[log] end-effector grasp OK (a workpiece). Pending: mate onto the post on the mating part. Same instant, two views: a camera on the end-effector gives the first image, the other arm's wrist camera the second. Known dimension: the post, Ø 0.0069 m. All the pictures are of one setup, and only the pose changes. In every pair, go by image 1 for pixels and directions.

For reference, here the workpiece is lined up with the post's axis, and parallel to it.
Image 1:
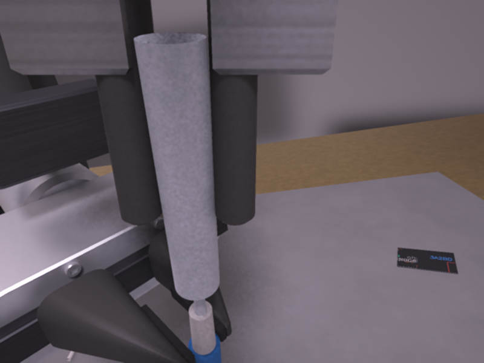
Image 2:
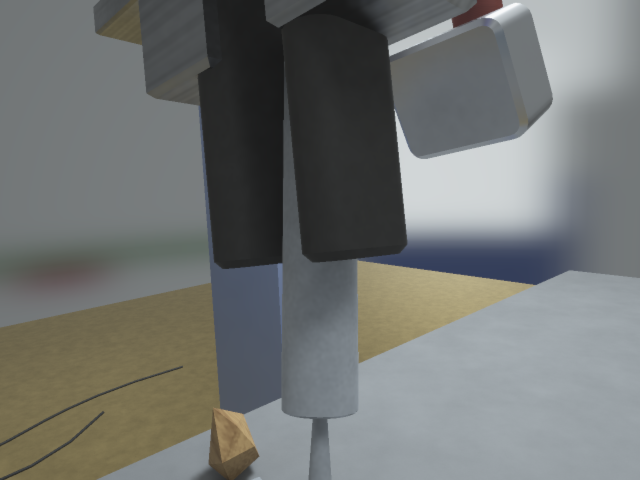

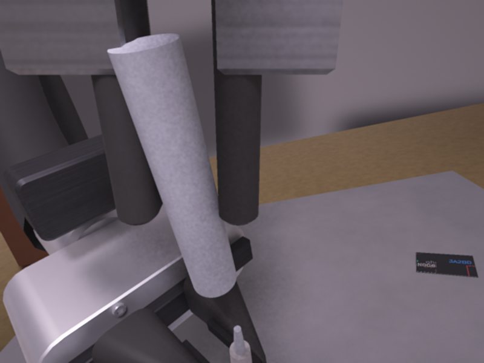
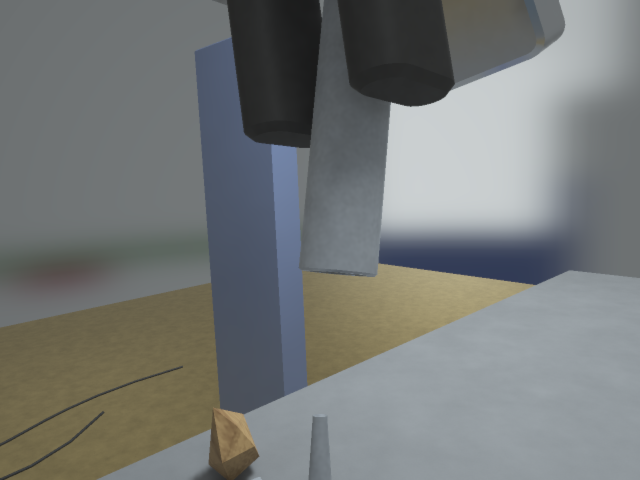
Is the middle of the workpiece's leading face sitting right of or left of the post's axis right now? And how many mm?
Left, 4.0 mm
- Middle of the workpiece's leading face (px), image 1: (215, 279)

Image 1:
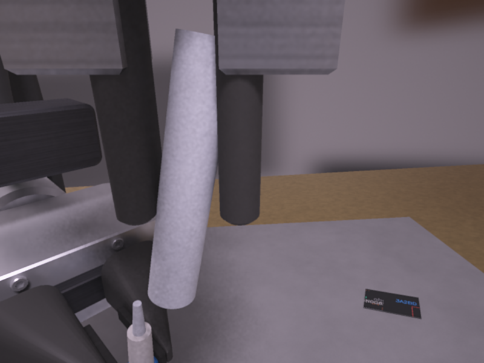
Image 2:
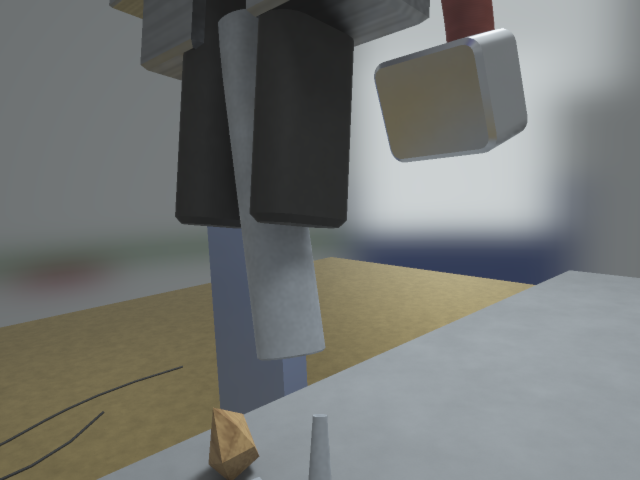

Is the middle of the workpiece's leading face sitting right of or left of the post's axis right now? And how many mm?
Right, 8.2 mm
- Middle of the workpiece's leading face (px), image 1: (172, 292)

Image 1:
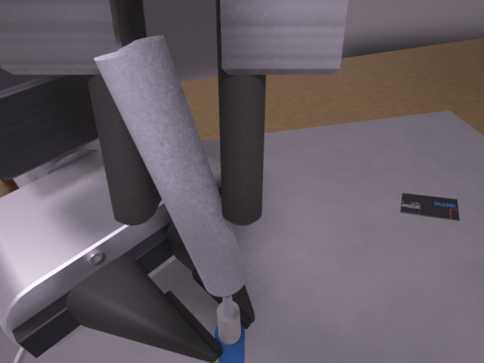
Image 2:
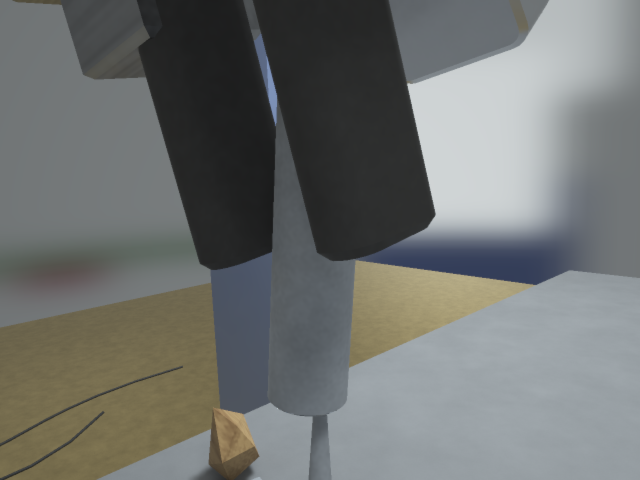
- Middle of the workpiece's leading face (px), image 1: (226, 278)

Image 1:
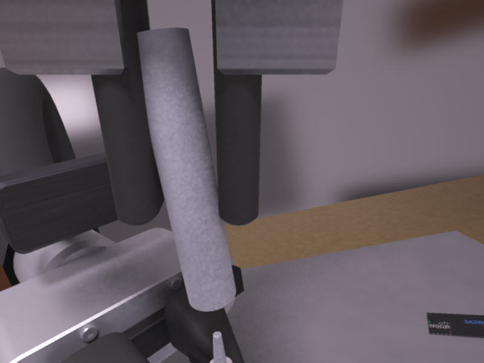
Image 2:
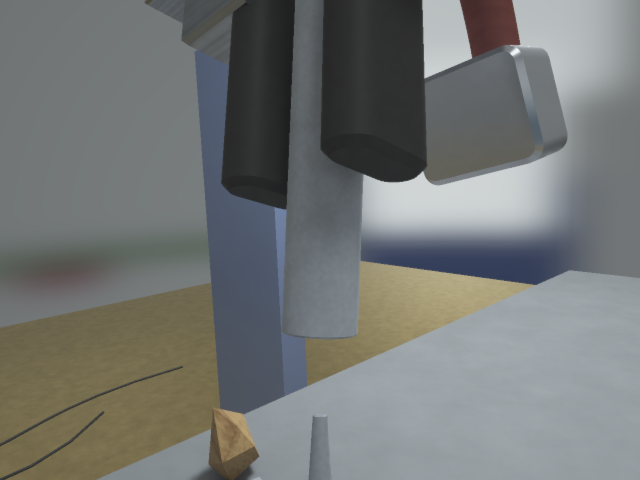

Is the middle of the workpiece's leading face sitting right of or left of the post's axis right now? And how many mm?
0.0 mm
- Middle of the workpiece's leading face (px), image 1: (212, 295)

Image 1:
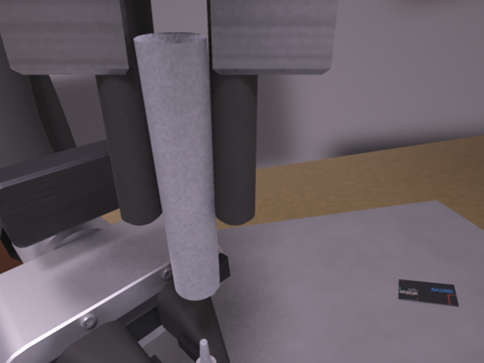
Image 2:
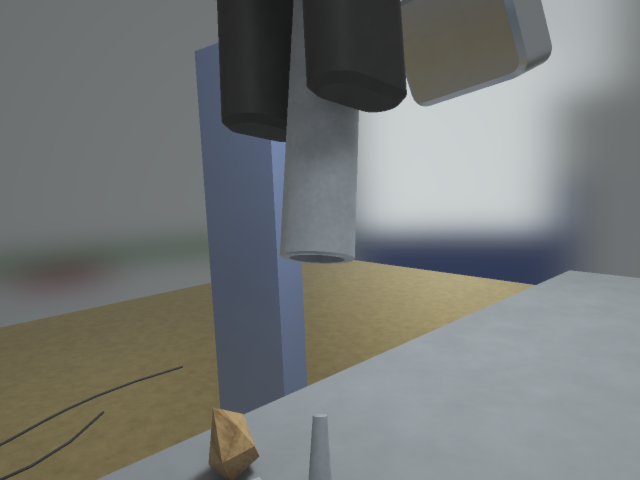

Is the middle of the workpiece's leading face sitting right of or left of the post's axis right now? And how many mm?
Right, 0.1 mm
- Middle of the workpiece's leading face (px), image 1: (197, 282)
